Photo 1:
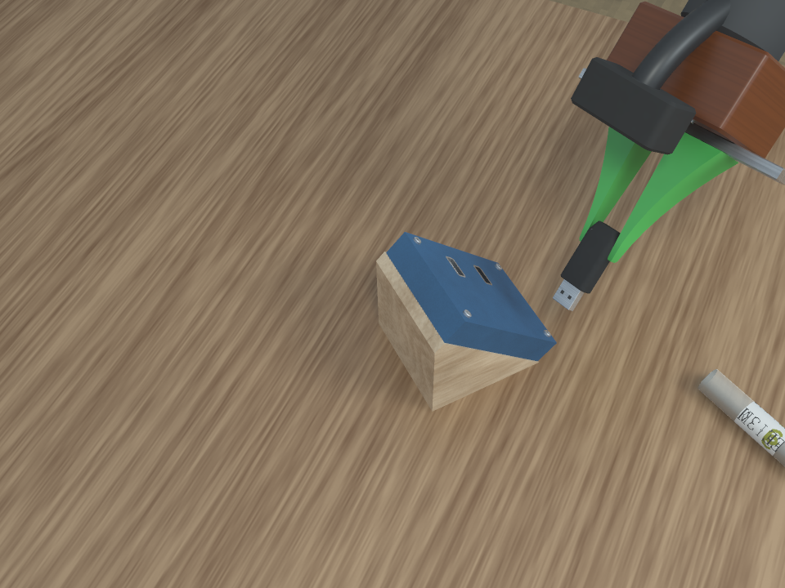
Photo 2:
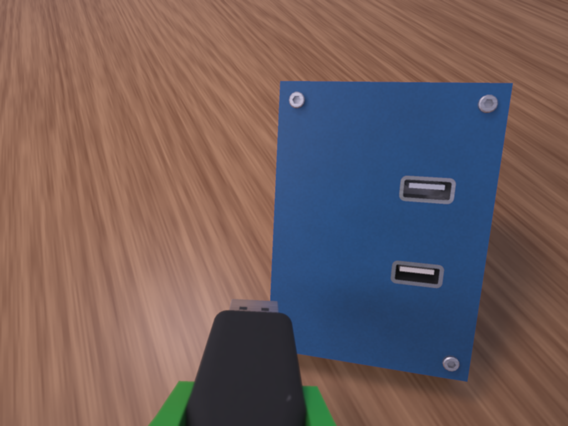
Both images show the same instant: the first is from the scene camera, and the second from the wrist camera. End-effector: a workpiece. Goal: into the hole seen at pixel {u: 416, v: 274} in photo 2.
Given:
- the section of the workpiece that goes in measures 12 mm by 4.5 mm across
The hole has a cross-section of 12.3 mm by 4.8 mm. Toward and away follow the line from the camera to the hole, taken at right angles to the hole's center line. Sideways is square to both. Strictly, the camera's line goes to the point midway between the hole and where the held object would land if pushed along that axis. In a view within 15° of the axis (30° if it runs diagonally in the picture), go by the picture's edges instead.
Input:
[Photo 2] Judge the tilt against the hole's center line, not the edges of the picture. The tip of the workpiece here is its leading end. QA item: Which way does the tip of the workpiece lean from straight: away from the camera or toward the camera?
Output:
The tip leans 2° away from the camera.

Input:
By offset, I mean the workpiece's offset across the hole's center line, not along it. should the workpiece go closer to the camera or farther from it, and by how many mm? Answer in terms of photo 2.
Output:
closer to the camera, 8.8 mm

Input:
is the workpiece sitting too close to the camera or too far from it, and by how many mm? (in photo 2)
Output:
too far from the camera, 8.8 mm

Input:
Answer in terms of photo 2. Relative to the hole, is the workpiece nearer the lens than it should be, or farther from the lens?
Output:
Farther

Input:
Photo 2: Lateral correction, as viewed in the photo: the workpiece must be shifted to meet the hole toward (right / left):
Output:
Right

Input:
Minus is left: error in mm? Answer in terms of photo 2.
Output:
-42.5 mm

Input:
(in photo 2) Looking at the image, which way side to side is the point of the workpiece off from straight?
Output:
Left

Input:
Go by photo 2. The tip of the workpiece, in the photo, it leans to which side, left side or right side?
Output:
left
